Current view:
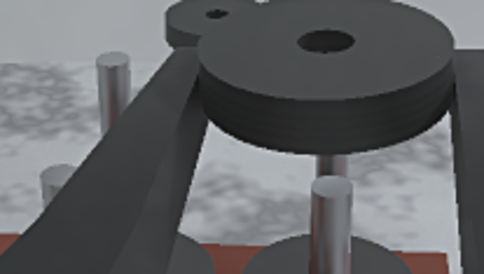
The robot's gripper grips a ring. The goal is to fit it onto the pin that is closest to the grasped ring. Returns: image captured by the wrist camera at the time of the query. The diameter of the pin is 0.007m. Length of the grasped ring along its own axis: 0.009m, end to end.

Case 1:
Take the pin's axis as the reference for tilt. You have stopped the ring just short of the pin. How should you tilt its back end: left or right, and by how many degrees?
Right, 3°

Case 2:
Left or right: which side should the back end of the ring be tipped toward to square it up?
Right

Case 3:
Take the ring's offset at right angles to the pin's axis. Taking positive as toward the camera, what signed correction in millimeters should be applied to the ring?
+1.6 mm

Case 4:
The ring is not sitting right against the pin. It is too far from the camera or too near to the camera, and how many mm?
Too far from the camera, by 1.6 mm.

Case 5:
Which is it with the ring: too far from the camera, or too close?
Too far from the camera, 1.6 mm.

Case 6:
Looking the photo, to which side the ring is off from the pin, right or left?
Left

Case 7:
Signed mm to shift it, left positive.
-1.4 mm

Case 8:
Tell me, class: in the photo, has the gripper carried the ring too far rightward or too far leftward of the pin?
It has carried it too far leftward.
